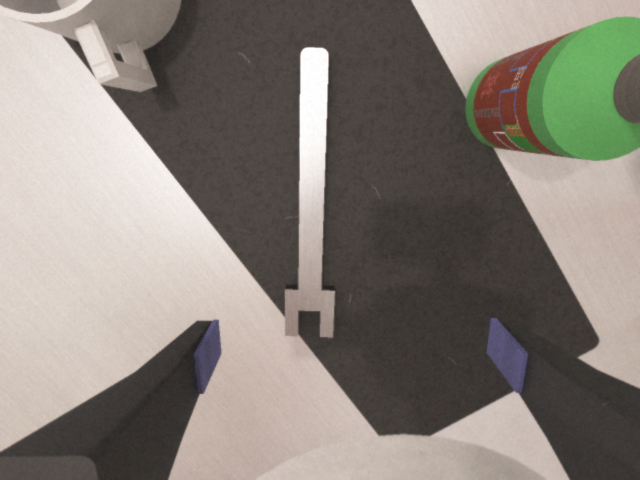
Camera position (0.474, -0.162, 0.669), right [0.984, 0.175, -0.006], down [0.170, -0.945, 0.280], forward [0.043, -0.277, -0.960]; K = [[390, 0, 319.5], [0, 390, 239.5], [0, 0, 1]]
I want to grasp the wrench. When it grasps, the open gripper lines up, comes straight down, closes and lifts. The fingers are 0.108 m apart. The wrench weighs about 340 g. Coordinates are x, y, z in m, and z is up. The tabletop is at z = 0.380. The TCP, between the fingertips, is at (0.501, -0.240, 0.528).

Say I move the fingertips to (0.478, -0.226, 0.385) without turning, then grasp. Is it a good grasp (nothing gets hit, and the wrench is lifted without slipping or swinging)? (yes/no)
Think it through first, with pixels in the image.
Open fingertips: (239, 216) and (385, 215)
Their height above the table: 0.005 m
Way in: clear.
The fingers overlap it by 0.005 m from their tips.
Width at the pads: 0.017 m
Once gripped, the pads press on it head-on.
Weight: about 340 g
Center of mass: (311, 219), 0.003 m horizontally from the middle of where it's gripped
The pads can hold that.
Answer: yes

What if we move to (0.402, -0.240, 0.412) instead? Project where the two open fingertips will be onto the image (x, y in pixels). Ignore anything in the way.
(118, 224) and (277, 223)

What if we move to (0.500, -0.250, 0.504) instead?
(229, 329) and (458, 328)

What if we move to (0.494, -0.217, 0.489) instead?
(231, 251) and (454, 250)

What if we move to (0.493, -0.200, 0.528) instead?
(211, 240) and (499, 238)

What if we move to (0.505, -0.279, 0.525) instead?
(221, 412) and (467, 412)

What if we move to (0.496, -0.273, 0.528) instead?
(201, 402) and (455, 401)
